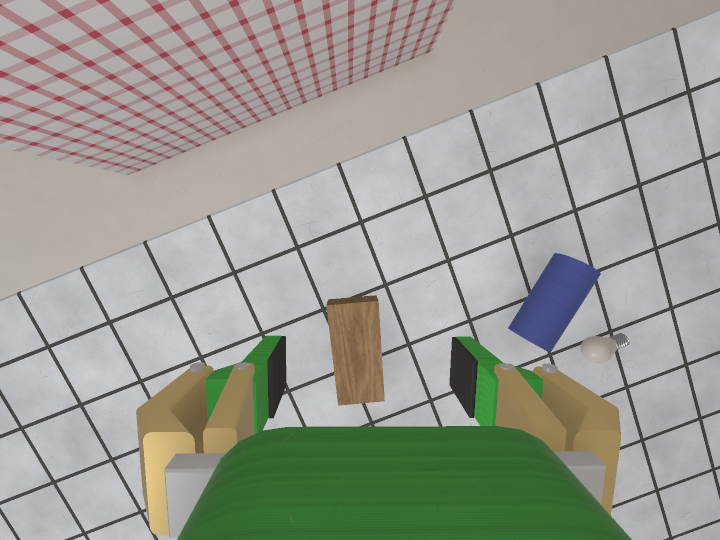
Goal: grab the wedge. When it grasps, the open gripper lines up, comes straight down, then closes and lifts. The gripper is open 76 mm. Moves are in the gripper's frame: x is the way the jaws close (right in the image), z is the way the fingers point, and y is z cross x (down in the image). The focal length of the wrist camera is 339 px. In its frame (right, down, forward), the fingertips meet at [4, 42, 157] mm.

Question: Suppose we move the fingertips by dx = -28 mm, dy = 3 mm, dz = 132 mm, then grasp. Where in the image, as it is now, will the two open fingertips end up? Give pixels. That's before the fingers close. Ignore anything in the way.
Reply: [281, 300] and [371, 300]

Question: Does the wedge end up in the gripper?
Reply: No

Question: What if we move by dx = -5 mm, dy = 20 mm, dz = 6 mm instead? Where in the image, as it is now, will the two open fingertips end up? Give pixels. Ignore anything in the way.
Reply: [279, 394] and [434, 393]

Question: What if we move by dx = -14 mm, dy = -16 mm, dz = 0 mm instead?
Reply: [253, 327] and [421, 328]

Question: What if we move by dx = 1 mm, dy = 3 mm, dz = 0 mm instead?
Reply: [288, 366] and [452, 367]

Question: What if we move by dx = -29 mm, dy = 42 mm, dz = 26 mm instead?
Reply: [242, 413] and [380, 413]

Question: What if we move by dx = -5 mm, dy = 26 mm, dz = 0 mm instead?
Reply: [277, 412] and [437, 412]

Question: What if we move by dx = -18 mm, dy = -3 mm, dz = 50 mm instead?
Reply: [271, 321] and [396, 322]

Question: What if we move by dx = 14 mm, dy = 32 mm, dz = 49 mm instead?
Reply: [323, 377] and [446, 377]

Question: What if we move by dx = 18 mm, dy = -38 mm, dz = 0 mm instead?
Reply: [326, 278] and [494, 280]
